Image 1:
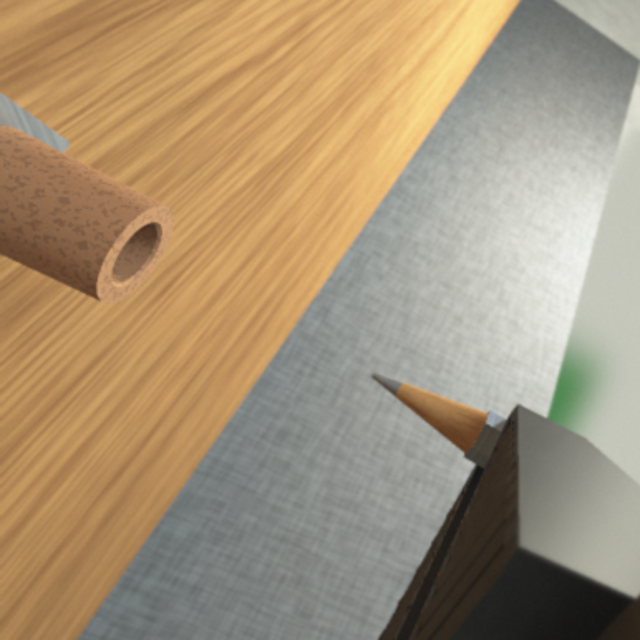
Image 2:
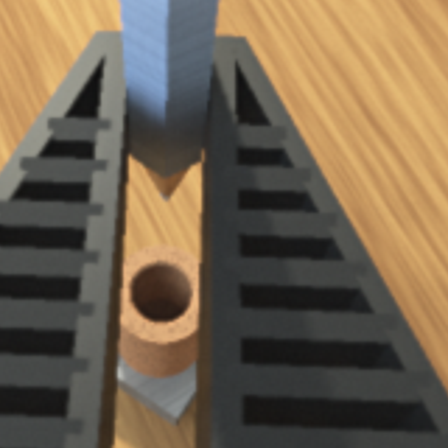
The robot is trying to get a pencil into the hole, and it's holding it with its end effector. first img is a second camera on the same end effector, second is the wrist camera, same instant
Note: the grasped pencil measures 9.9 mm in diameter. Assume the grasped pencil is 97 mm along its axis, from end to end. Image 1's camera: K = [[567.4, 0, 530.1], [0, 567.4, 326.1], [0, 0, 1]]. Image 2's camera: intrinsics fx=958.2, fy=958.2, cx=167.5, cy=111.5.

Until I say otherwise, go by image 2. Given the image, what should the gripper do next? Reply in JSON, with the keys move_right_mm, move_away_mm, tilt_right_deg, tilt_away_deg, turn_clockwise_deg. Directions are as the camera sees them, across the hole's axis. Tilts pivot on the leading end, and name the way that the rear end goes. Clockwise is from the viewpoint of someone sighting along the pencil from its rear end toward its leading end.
{"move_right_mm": 0.0, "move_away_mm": 1.1, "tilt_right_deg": 0, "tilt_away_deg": 7, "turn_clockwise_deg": 0}
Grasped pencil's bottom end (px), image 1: (372, 374)
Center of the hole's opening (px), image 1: (137, 254)
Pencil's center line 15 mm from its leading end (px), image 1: (444, 415)
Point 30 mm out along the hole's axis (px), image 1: (306, 338)
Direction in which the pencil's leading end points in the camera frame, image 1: [-0.85, -0.51, -0.11]
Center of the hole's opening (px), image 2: (161, 292)
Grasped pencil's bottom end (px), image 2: (166, 198)
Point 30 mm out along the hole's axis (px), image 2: (164, 227)
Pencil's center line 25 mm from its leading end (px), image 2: (167, 131)
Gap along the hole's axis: 43 mm
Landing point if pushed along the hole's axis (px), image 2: (161, 298)
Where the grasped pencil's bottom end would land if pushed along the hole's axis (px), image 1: (133, 256)

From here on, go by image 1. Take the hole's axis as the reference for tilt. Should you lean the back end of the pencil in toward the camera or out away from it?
away

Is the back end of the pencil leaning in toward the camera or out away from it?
toward
